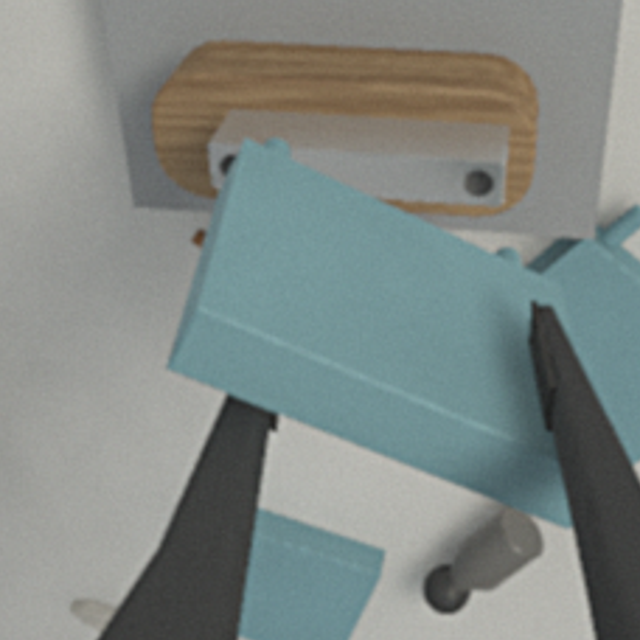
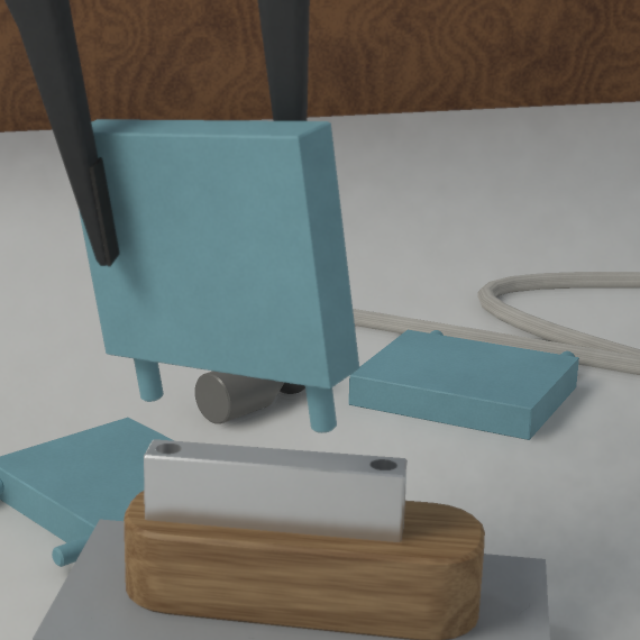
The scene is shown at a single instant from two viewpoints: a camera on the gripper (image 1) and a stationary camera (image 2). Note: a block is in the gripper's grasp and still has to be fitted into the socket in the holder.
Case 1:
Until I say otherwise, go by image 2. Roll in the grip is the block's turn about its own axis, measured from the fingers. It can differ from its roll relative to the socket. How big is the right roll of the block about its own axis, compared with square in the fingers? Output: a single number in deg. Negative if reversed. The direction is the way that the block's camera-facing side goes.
-28

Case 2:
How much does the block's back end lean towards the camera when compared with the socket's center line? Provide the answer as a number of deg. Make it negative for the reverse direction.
1

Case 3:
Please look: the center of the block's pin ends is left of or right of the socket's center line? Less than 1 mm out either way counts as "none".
Left

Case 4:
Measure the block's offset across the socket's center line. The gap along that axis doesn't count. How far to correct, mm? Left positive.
-8.4 mm

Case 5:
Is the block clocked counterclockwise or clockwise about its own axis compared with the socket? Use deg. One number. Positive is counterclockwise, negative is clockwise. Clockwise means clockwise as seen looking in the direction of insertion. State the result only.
-28

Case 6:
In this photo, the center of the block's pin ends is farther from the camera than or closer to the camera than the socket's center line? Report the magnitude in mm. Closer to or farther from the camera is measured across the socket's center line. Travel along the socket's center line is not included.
Farther, 1.7 mm

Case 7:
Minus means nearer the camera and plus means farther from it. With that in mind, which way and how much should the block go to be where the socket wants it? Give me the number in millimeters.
-1.7 mm
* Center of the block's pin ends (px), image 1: (394, 205)
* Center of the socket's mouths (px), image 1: (354, 175)
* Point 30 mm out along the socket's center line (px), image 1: (322, 265)
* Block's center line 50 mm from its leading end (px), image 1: (395, 377)
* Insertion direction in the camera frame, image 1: [0.14, -0.55, 0.82]
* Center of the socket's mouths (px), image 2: (274, 456)
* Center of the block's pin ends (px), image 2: (234, 412)
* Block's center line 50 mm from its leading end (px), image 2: (197, 179)
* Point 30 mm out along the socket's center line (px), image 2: (276, 320)
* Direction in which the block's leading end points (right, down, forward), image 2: [0.18, 0.91, 0.38]
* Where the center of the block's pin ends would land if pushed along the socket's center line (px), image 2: (233, 452)
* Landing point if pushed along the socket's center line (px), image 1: (401, 180)
